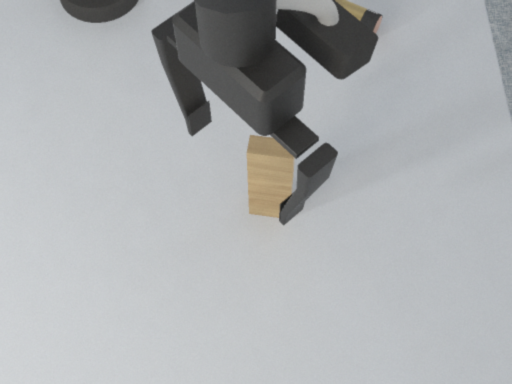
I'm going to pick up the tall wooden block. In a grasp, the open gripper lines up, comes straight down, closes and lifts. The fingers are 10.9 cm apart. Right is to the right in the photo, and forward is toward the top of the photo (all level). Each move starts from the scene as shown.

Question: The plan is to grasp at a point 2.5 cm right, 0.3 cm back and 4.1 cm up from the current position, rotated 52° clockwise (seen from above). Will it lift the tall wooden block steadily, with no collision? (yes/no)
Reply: yes

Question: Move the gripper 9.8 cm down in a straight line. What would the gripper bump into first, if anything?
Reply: The table

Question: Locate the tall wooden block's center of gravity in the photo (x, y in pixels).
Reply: [270, 180]
